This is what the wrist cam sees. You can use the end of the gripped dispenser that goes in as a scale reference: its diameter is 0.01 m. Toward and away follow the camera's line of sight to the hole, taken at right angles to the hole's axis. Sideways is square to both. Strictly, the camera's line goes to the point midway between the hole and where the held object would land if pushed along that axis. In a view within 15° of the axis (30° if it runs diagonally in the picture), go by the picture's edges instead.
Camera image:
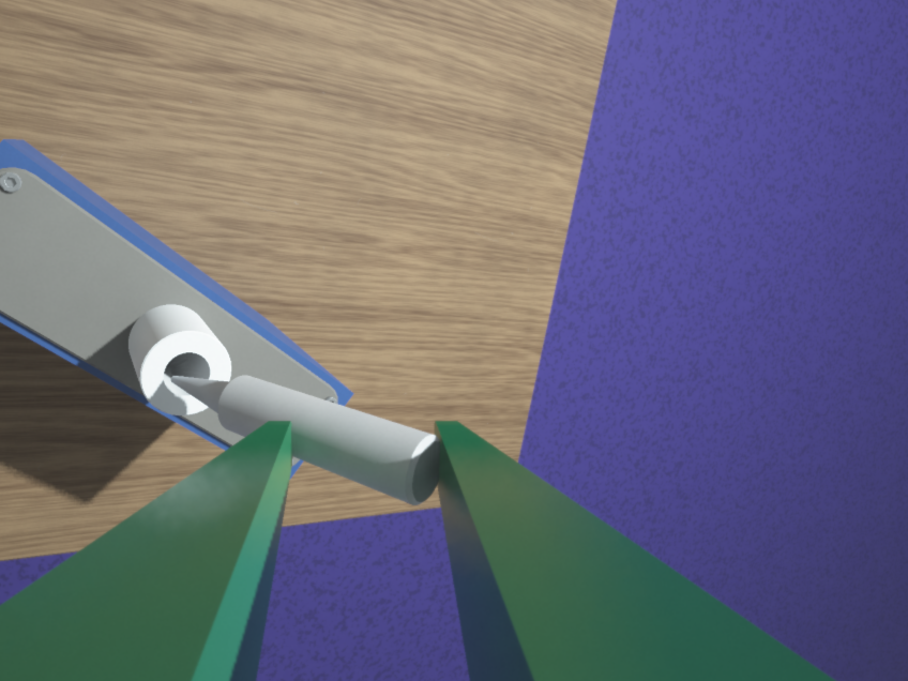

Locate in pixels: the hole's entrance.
(187, 374)
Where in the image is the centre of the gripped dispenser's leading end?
(173, 379)
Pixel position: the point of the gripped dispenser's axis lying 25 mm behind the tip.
(235, 401)
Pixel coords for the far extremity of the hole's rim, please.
(196, 392)
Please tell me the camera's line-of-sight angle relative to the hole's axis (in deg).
23 degrees
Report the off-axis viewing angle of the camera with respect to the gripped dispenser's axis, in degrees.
40 degrees
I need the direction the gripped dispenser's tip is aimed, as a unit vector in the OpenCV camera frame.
[-0.80, -0.14, 0.58]
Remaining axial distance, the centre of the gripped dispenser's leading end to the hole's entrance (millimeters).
2.5 mm
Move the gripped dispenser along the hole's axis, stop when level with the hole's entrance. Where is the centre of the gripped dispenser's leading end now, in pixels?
(172, 376)
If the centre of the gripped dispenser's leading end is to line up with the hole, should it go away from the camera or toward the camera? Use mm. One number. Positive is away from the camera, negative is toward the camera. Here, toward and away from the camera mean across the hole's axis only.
1.6
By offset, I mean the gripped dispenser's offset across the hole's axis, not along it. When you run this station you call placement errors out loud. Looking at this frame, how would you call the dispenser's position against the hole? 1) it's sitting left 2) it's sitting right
1
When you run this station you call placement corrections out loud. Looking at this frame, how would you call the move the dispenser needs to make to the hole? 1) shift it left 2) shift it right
2
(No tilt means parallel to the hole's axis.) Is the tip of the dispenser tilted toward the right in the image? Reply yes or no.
no
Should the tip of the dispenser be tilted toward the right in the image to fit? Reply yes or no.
yes
